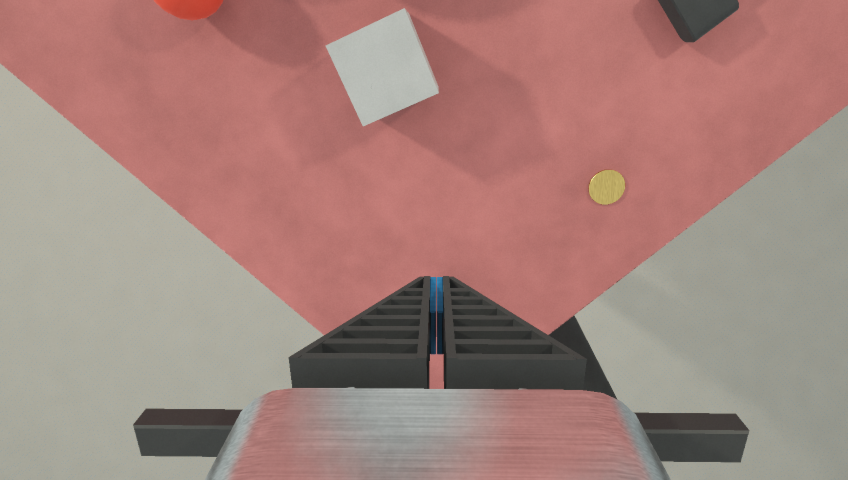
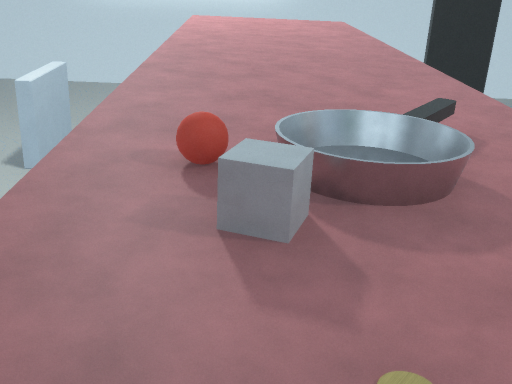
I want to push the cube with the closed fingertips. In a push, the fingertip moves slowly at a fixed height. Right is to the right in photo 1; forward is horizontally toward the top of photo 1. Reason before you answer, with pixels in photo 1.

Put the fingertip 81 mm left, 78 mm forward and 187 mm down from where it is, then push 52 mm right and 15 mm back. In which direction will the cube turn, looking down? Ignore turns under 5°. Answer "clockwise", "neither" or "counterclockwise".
Center of mass: (386, 67)
Path: (306, 43) to (391, 69)
The line of the push goes through the center of mass.
The fingertip meets that side 40° from head-on, so it slides along it, and the force ends up left of the center of mass.
That turns it clockwise.
Answer: clockwise
